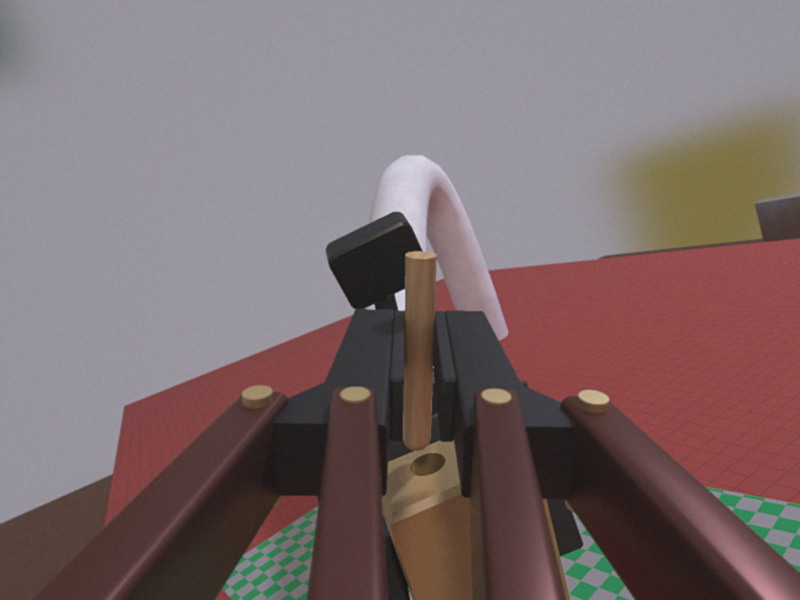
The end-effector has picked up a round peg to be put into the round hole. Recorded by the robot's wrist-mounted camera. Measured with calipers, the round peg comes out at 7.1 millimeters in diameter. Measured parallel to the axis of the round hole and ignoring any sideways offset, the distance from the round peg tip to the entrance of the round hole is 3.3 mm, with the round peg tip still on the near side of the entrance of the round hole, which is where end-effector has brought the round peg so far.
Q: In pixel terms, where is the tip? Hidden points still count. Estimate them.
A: (416, 448)
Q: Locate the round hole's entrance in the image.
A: (427, 464)
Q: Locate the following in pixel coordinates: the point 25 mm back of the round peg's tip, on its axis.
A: (418, 357)
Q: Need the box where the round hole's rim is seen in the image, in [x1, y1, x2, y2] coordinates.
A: [410, 452, 445, 476]
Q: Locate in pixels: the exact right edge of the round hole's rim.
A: (445, 458)
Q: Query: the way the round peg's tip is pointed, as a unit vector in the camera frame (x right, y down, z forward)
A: [-0.02, 0.95, 0.31]
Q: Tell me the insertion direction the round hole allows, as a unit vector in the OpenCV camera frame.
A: [0.26, 0.92, 0.29]
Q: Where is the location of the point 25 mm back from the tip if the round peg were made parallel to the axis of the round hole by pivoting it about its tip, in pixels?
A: (389, 360)
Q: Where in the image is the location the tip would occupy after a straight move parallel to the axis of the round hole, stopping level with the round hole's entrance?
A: (419, 459)
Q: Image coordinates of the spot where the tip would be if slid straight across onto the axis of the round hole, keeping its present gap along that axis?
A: (424, 453)
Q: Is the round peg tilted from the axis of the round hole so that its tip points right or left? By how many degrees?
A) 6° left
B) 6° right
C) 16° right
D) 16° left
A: D
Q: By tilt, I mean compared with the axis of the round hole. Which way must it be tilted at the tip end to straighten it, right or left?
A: right
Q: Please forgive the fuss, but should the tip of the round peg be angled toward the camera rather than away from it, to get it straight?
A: Yes
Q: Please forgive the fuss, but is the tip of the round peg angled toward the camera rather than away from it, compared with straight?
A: No
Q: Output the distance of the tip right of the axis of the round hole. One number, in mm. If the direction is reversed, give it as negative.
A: -1.5
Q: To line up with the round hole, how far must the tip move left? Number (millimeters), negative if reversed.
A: -1.5
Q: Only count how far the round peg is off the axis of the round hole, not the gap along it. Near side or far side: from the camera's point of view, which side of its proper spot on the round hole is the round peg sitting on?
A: Far side
